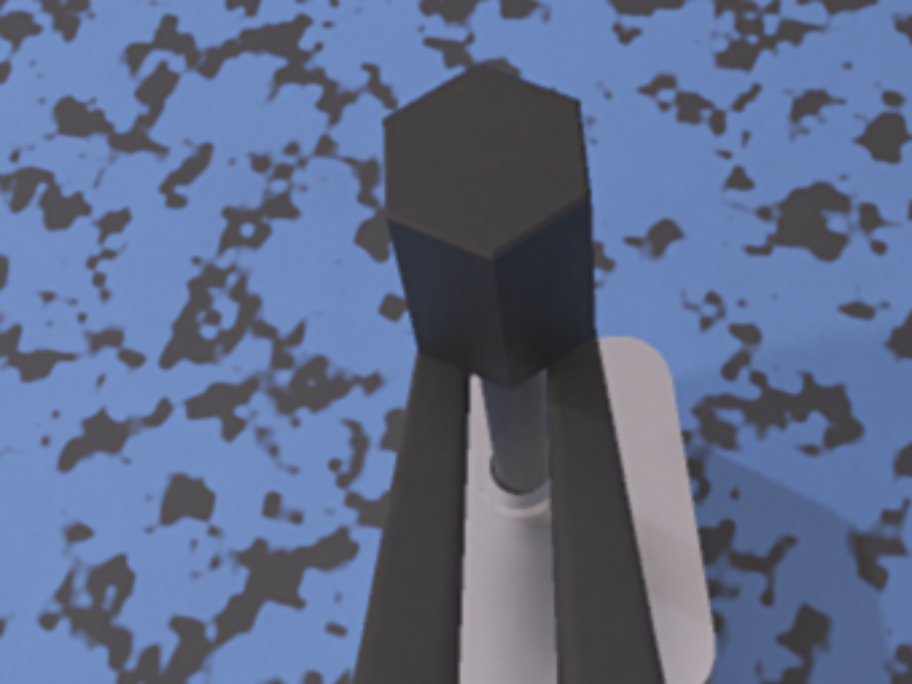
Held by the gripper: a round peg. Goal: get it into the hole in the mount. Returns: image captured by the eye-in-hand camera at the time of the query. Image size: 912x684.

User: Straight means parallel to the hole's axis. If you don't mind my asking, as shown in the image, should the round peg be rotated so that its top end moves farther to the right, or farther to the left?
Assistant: Its top end should move 3.5° farther to the left.
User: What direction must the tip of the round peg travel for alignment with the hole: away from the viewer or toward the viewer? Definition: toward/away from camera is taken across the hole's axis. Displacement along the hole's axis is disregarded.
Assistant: Away
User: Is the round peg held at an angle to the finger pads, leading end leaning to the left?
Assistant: No
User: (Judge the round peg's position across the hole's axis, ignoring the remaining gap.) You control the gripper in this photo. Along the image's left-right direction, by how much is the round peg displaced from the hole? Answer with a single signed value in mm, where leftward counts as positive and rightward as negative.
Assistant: -1 mm
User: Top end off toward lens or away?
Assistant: away
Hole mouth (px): (519, 465)
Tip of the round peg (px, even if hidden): (524, 463)
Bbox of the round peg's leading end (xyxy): [497, 437, 552, 489]
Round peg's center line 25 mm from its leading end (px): (514, 384)
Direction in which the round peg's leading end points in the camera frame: [0.06, 0.58, 0.81]
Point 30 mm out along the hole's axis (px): (495, 388)
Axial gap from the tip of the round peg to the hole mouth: 9 mm
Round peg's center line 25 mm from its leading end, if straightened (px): (505, 397)
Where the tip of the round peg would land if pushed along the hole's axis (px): (531, 484)
